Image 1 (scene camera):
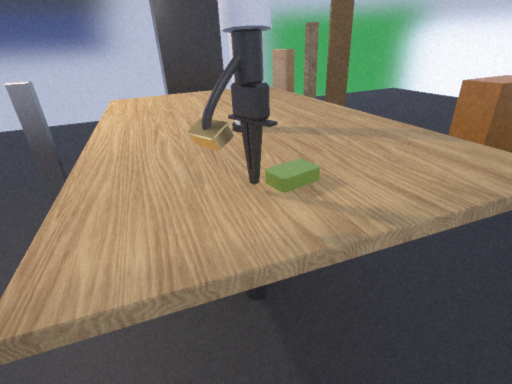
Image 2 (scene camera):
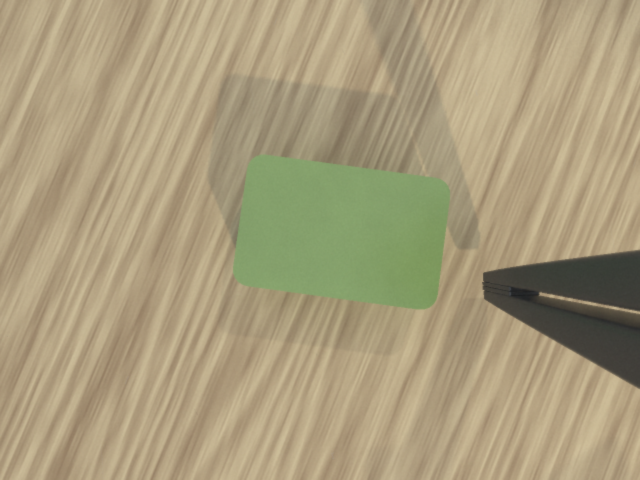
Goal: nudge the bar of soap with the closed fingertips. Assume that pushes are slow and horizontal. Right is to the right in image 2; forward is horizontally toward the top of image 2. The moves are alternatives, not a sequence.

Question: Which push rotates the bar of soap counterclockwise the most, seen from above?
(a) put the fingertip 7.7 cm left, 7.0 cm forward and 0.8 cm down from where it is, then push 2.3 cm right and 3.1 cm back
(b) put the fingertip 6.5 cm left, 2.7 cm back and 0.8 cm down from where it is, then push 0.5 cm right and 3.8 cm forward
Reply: (b)

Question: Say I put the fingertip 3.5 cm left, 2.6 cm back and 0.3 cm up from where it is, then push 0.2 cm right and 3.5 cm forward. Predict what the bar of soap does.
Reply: It slides, and turns counterclockwise by about 20° (seen from above).

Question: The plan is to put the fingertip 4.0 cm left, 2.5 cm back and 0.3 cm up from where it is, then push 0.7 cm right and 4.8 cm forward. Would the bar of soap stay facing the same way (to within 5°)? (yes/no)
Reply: no

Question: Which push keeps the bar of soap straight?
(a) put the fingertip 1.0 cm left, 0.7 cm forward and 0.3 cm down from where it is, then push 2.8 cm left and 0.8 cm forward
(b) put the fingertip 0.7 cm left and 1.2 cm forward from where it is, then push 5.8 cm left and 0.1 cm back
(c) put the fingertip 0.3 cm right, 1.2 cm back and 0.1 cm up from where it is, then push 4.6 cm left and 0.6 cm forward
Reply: (a)

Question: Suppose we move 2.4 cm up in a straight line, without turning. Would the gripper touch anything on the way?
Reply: No.

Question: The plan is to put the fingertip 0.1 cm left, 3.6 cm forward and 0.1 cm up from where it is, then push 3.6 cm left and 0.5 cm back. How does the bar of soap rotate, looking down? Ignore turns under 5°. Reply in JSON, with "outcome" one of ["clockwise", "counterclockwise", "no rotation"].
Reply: {"outcome": "no rotation"}

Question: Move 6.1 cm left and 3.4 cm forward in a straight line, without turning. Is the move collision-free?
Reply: No.

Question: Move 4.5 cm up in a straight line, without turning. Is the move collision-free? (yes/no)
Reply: yes

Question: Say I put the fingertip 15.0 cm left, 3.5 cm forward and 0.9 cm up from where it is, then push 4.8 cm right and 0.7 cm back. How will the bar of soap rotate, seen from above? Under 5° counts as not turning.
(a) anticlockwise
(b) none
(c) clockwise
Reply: b

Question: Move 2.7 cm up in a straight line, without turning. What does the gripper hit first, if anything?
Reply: Nothing

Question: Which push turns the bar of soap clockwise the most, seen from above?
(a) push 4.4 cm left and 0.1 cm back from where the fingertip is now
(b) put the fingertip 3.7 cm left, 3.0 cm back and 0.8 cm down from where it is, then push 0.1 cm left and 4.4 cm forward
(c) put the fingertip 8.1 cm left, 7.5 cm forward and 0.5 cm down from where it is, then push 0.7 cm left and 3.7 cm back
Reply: (a)
